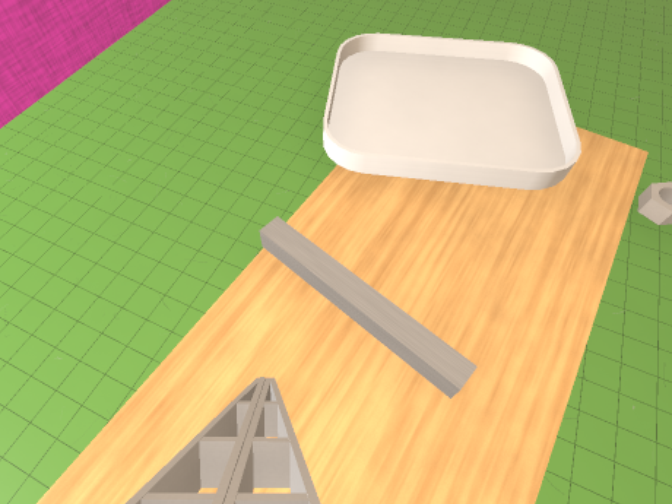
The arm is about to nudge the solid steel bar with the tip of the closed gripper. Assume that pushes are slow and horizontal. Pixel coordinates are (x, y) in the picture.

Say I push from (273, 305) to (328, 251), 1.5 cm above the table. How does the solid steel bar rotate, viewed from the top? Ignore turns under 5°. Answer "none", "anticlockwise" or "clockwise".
clockwise
